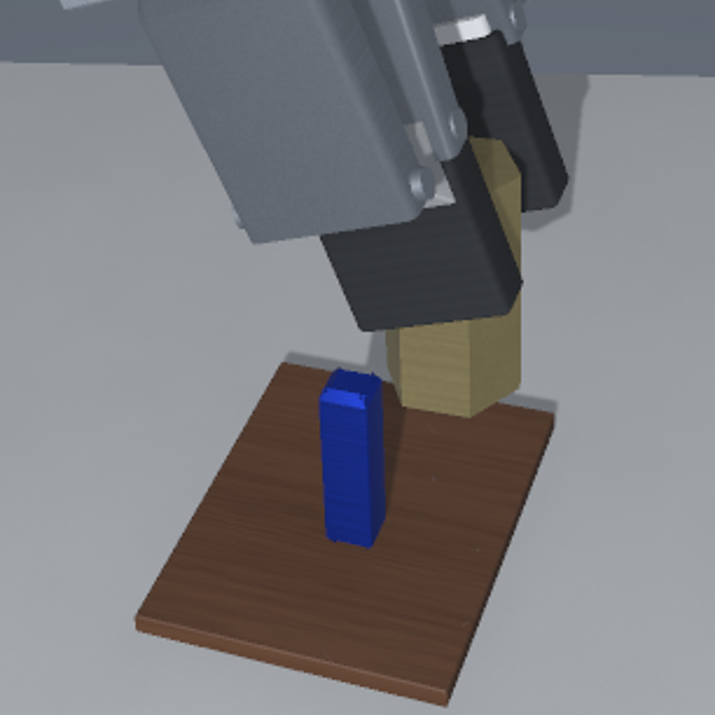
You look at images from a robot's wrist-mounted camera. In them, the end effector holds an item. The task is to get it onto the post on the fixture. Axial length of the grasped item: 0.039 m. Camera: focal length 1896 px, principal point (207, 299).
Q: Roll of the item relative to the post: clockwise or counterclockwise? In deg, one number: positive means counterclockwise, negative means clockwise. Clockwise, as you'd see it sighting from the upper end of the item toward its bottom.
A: 0.0
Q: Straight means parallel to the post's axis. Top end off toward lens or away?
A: away
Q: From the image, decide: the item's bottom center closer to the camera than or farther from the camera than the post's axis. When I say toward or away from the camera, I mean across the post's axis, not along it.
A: Closer
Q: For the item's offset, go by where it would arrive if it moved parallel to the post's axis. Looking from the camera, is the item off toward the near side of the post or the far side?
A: Near side
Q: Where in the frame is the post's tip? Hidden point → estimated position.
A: (349, 381)
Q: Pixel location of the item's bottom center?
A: (452, 378)
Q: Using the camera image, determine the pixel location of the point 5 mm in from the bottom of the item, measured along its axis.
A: (452, 352)
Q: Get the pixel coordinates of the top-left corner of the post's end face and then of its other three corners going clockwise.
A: (336, 364), (376, 372), (363, 398), (322, 390)
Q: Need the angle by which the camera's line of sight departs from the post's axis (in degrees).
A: 50.9°
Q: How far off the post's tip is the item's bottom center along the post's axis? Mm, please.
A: 27 mm
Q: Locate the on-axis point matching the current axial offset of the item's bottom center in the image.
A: (344, 259)
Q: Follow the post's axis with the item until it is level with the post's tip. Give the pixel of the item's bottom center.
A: (452, 505)
